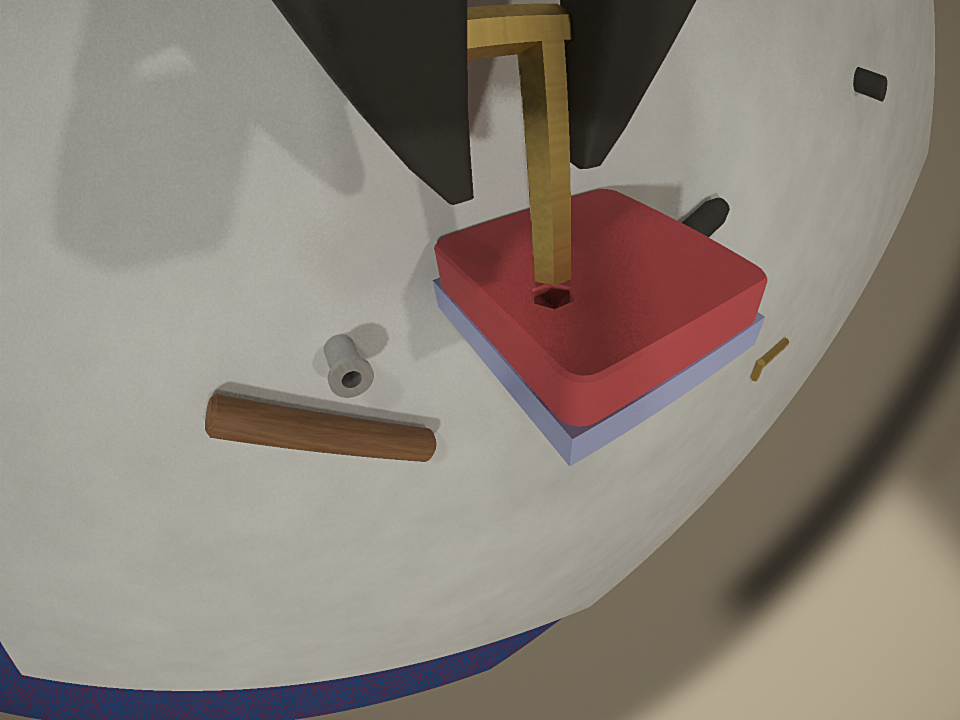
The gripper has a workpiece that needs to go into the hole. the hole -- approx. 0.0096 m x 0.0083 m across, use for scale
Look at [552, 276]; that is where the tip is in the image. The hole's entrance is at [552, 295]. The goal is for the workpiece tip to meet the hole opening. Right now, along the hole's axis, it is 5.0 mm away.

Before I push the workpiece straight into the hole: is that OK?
Yes. It's lined up and straight, so push it straight in.
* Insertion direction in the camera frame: [0.11, 0.72, 0.69]
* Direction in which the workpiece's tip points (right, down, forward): [0.12, 0.71, 0.69]
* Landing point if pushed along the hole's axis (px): [552, 295]
